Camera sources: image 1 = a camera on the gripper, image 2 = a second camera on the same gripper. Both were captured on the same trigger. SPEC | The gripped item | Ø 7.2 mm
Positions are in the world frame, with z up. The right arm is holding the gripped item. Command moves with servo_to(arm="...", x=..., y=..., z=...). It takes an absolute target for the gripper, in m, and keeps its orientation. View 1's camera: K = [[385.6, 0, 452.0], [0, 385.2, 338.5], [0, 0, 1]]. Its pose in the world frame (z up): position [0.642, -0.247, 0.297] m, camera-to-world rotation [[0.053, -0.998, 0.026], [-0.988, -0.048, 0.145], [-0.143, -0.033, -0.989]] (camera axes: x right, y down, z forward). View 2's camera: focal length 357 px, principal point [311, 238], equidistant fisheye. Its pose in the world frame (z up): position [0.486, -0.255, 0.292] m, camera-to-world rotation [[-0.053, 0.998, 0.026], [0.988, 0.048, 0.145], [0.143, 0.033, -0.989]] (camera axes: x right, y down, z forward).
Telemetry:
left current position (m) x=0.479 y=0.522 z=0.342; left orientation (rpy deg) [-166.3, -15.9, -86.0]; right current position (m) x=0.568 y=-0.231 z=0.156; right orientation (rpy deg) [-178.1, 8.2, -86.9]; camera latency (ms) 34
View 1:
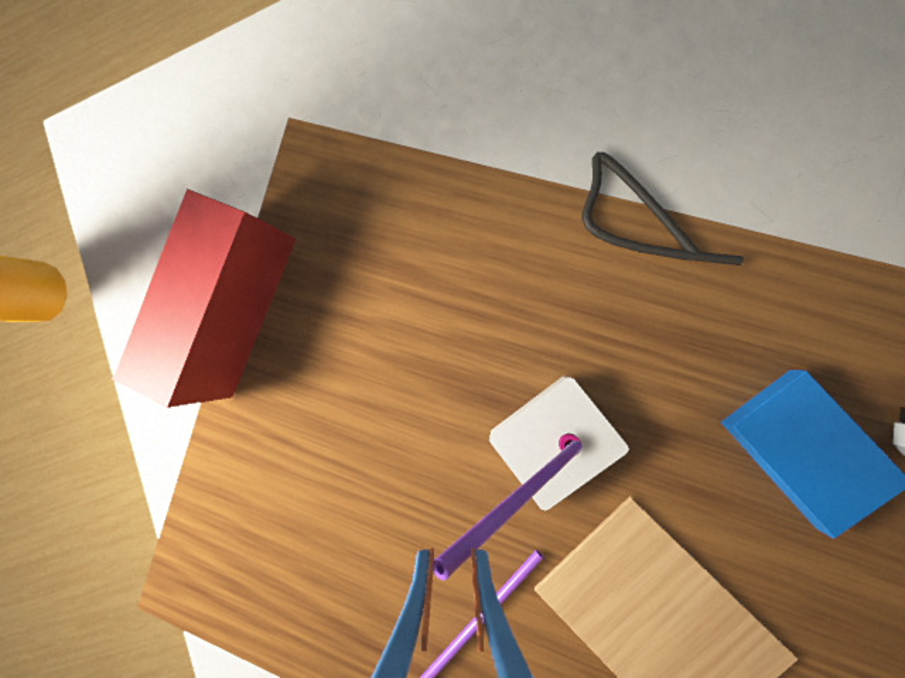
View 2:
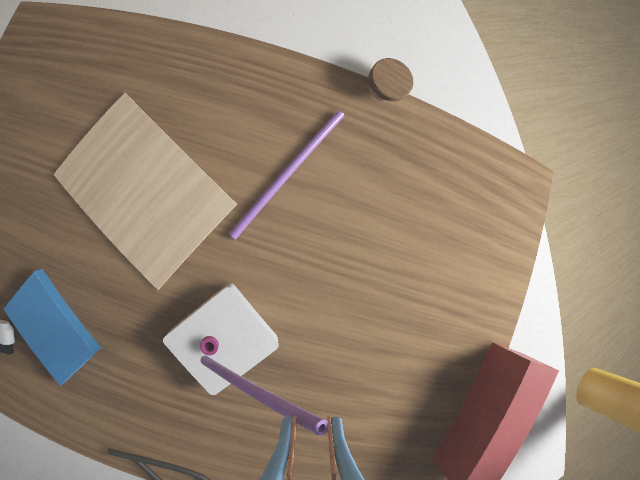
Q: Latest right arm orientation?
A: [-178.1, 8.2, -86.9]
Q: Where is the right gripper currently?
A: x=0.568 y=-0.231 z=0.156
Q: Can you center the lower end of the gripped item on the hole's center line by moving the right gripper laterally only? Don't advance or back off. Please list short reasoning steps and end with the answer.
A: Now at x=0.568 y=-0.231 z=0.156
Move by x=-0.004 y=0.001 z=0.000
x: 0.568 - 0.004 = 0.564
y: -0.231 + 0.001 = -0.230
z: 0.156 + 0.000 = 0.156
Answer: servo_to(arm="right", x=0.564, y=-0.230, z=0.156)
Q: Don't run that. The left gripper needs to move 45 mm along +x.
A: servo_to(arm="left", x=0.524, y=0.522, z=0.342)
